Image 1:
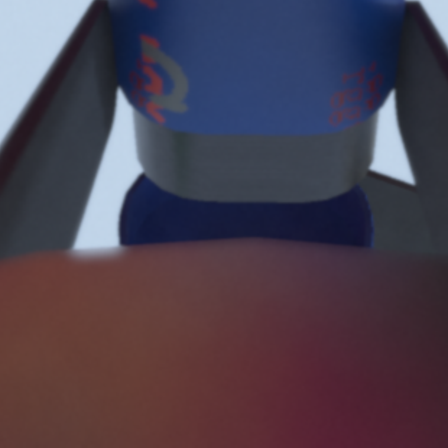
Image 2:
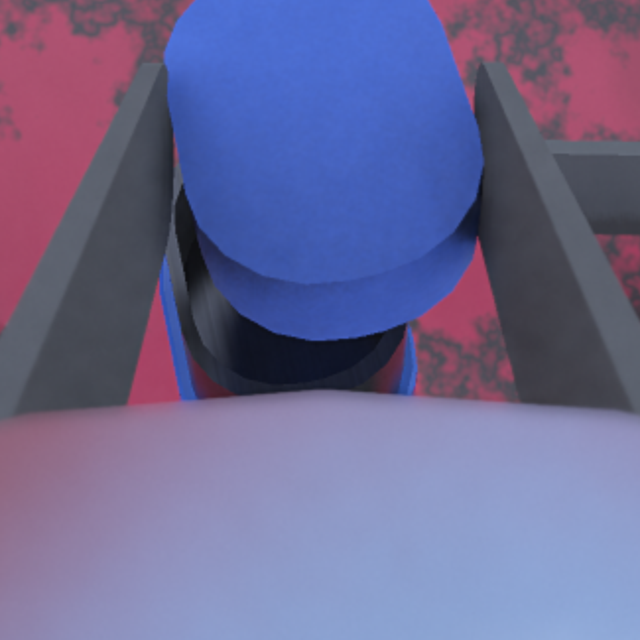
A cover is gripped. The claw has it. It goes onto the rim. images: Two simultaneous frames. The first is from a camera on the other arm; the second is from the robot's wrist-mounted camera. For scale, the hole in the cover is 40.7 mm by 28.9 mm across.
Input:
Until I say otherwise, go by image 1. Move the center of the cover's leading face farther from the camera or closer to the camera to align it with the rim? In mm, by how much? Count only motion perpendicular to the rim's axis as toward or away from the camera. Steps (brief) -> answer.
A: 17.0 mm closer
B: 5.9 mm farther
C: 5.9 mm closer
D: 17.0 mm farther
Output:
Image 1: leading end at [246, 221], rim at [255, 136]
Image 2: leading end at [325, 170], rim at [281, 252]
Let g be the gap along the axis, d the offset away from image 1's camera, and s the offset to the right in image 1
s ≈ -1.5 mm
In image 1 it looks 14.4 mm out along the axis: 0.69 g - 0.72 d = 14.4
In image 2 it looks 5.6 mm across the axis (right is positive): -0.99 d + 0.17 s = 5.6
Solving: g = 14.7 mm, d = -5.9 mm
=> B
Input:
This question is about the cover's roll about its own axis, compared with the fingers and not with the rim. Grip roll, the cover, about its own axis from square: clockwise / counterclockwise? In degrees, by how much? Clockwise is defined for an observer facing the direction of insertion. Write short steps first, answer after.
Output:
Across its leading end, its midline runs from [118, 219] to [373, 222]
Square in the fingers, that would run from [118, 243] to [368, 199]
So it's rolled about 12° counterclockwise
=> Counterclockwise, 12 degrees
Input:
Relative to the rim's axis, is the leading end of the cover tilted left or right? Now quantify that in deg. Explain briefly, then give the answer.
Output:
Leading end at [246, 221]
10 mm back along its center line: [245, 254]
If it were straight, that would be at [246, 257]
The difference has a component of 1.0 px left
At about 5.65 px/mm, that's 1.0 / 5.65 = 0.2 mm
Its back end leans asin(0.2 / 10) = 1° that way, so its leading end points right
=> Right, 1 degree
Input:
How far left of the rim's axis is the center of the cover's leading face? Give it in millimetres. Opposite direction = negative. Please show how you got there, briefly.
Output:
Leading end at [246, 221], rim at [255, 136]
Gap along the axis ≈ 14.6 mm
Pushed straight on, it lands at [246, 163]
Its miss has a component of 8.9 px left
Scale that way ≈ 6.11 px/mm
Offset = 8.9 / 6.11 = 1.5 mm
=> 1.5
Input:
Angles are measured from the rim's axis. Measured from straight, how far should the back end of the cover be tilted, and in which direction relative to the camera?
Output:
3°, toward the camera
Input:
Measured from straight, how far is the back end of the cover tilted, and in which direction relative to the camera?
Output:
3°, away from the camera
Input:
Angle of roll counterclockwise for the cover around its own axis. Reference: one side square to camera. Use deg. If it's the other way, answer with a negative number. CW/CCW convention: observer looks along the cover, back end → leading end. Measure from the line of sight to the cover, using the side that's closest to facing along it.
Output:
-2
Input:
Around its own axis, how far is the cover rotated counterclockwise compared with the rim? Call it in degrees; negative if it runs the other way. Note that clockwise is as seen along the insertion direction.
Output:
-1
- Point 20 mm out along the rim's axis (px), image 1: [254, 214]
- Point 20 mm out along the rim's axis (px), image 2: [277, 165]
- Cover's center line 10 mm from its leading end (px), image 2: [320, 121]
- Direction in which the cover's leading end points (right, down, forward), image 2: [0.06, 0.59, 0.80]
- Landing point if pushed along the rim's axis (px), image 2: [325, 233]
